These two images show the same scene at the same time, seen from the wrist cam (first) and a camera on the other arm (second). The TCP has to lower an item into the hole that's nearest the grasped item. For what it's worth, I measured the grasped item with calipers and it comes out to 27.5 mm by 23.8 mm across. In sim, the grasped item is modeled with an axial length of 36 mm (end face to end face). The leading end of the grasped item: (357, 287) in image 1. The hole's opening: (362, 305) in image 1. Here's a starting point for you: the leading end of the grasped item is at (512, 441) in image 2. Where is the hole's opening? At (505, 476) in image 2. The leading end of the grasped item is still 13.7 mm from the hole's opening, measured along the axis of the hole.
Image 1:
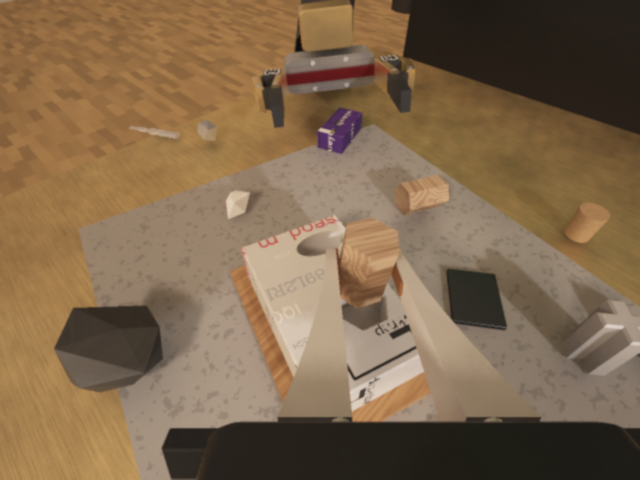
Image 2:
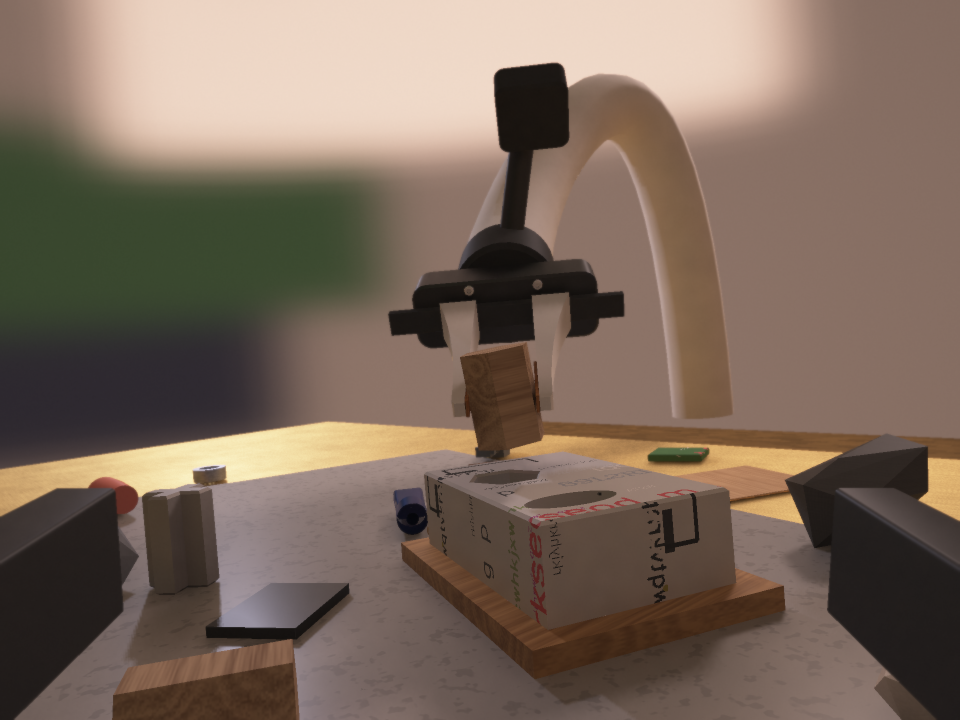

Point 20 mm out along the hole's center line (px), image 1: (366, 284)
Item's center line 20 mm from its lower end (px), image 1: (365, 261)
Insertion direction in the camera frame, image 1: [0.00, 0.68, 0.74]
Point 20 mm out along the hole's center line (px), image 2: (501, 424)
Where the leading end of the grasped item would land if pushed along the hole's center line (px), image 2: (515, 477)
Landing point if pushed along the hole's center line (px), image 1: (355, 301)

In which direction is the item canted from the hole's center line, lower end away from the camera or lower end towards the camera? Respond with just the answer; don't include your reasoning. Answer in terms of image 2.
Away

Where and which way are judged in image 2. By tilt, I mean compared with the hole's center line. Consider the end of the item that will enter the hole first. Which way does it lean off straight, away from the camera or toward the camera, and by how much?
Away from the camera, 3°

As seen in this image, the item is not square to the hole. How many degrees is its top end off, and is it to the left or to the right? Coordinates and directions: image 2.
7 degrees, to the left

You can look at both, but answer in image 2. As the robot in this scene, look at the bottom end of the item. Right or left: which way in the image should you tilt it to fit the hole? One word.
left

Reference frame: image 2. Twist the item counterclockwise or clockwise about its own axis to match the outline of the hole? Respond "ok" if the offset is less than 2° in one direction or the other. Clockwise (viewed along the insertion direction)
Counterclockwise

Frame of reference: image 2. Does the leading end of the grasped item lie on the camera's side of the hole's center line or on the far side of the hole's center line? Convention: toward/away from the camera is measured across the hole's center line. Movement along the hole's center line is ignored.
Camera's side
